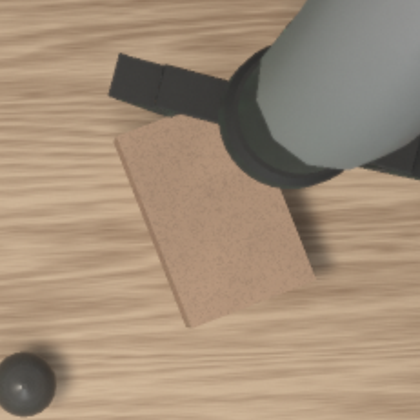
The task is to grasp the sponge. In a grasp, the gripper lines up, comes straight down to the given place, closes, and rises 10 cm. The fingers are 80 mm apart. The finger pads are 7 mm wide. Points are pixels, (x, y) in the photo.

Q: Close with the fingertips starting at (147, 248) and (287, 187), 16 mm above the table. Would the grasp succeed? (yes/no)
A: yes
